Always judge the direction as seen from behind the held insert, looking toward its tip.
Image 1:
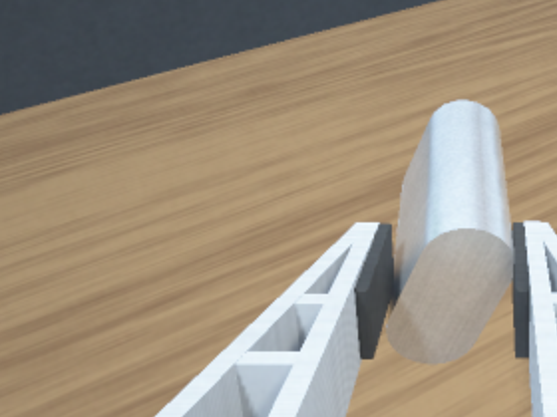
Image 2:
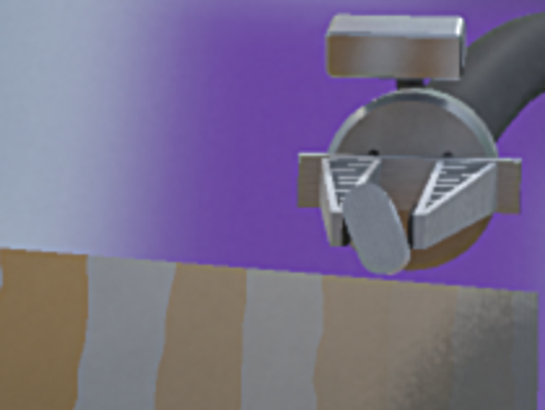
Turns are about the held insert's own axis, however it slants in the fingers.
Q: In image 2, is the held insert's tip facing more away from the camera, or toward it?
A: Toward
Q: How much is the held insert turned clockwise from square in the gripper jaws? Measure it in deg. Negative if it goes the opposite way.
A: 25
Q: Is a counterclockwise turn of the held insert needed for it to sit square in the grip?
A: Yes
